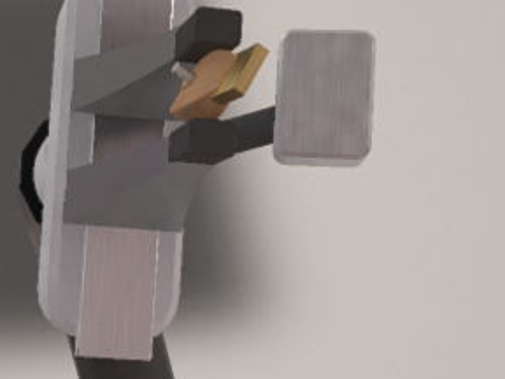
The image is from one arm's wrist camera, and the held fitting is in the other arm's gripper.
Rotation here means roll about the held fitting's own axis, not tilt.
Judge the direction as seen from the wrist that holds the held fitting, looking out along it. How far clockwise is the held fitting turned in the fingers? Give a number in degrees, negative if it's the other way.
-27

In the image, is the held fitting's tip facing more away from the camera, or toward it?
Toward

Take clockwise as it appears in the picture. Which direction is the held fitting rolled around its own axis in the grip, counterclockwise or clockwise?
Clockwise
